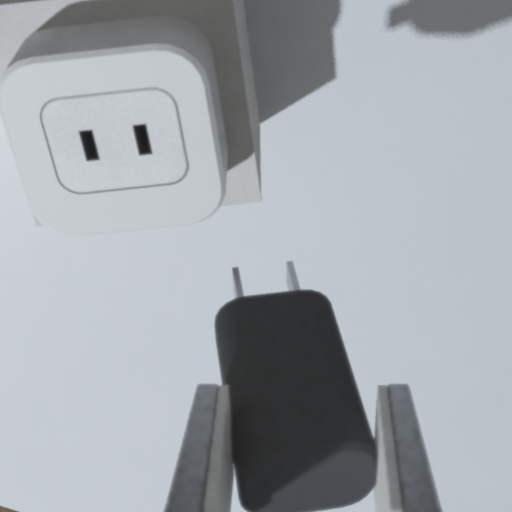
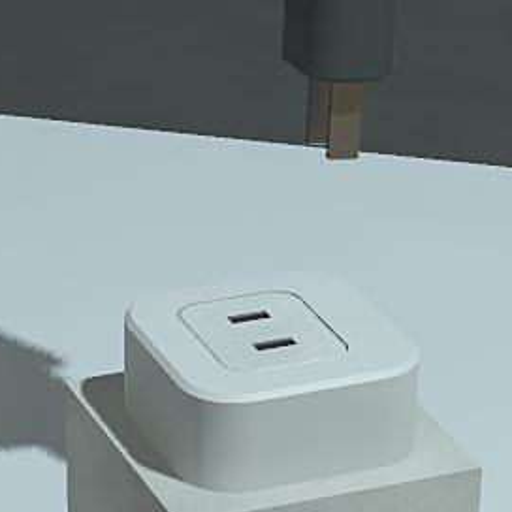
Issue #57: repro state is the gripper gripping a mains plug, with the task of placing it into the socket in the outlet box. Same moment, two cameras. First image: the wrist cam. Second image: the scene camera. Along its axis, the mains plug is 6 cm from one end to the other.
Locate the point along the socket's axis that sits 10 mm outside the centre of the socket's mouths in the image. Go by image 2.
[262, 282]
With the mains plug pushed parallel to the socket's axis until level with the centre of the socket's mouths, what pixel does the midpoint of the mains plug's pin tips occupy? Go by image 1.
[261, 226]
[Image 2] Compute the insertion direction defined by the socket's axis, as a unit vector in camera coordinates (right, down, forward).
[0.00, 0.84, 0.54]
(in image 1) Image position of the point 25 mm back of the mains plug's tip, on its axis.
[279, 348]
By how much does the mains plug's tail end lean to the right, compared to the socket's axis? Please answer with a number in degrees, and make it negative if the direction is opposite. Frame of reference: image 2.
1
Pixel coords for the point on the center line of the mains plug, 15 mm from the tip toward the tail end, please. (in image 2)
[336, 76]
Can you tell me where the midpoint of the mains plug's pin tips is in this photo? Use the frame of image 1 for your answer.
[262, 273]
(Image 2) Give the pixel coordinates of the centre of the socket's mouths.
[261, 330]
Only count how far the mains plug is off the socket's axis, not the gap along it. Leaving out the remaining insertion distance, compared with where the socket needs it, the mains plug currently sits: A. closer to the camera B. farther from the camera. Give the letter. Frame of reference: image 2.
B
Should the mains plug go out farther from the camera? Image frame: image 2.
No
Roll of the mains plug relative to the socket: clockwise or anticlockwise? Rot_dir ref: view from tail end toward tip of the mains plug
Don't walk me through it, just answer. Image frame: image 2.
clockwise
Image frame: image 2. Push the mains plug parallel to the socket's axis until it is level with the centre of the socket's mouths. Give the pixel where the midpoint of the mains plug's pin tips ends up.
[328, 246]
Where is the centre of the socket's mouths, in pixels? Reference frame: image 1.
[116, 142]
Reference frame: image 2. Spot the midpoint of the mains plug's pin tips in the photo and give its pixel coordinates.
[331, 151]
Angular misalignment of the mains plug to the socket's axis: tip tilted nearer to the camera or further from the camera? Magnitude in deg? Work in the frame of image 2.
8° nearer
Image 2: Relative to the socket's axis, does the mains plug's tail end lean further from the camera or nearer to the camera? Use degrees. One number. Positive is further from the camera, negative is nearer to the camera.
8
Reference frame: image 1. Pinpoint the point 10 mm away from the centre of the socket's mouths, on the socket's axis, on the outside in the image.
[110, 162]
